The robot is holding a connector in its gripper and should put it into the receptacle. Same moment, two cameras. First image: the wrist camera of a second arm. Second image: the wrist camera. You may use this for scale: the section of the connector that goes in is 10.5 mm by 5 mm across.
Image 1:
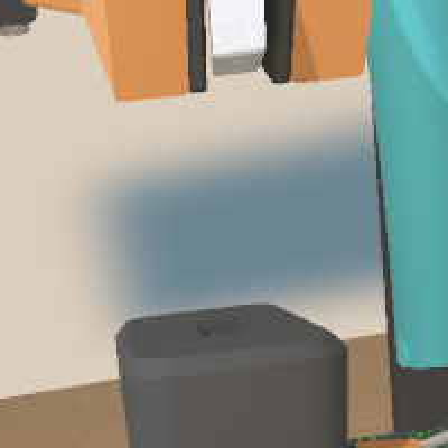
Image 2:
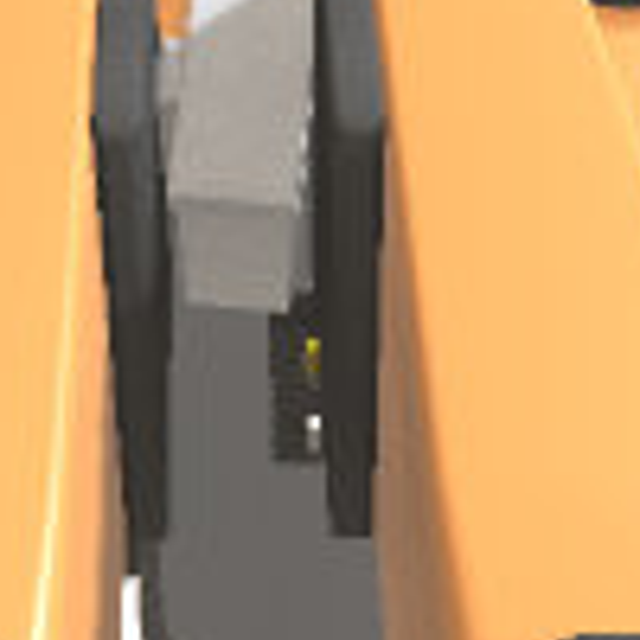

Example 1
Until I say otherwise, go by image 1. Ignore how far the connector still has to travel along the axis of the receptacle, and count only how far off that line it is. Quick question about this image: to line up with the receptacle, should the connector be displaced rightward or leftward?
It should be displaced leftward.
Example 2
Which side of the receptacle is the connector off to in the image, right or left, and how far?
Right, 3.8 mm
